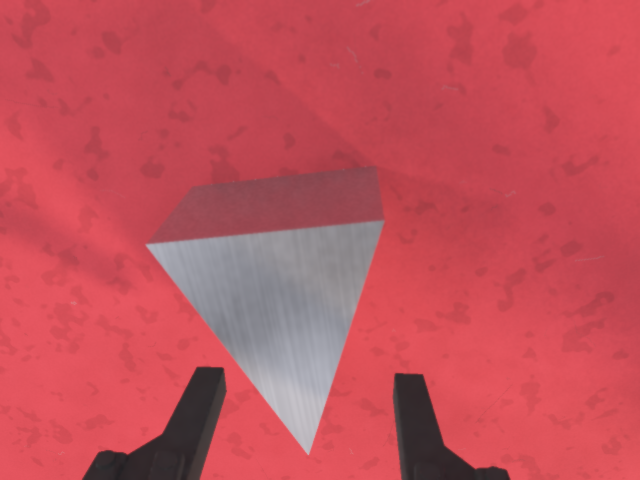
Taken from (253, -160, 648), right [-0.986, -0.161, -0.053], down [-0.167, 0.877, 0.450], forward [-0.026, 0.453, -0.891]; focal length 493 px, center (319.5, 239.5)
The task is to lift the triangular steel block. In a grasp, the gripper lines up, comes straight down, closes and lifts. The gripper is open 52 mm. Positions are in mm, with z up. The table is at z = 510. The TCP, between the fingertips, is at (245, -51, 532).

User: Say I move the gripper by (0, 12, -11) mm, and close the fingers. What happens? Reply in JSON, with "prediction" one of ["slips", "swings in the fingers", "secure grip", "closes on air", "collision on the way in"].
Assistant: {"prediction": "slips"}
